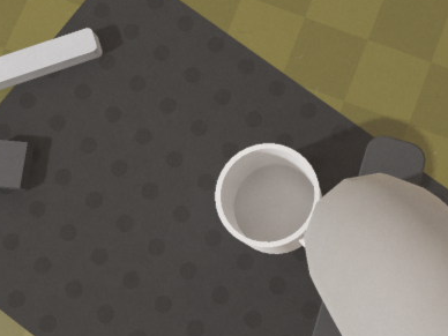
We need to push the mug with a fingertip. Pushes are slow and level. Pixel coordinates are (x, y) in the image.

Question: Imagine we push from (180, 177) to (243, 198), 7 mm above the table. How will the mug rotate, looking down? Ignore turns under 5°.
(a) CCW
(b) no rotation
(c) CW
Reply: b
